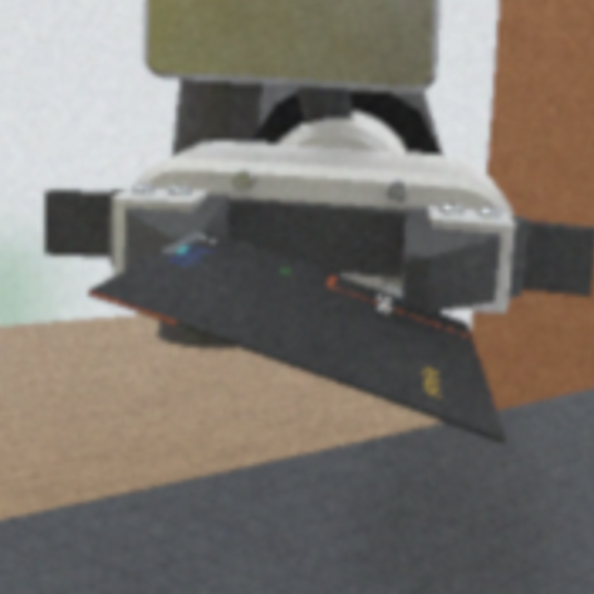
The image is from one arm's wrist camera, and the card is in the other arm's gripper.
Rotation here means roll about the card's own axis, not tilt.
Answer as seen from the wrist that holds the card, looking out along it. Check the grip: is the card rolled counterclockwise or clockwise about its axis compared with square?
Counterclockwise
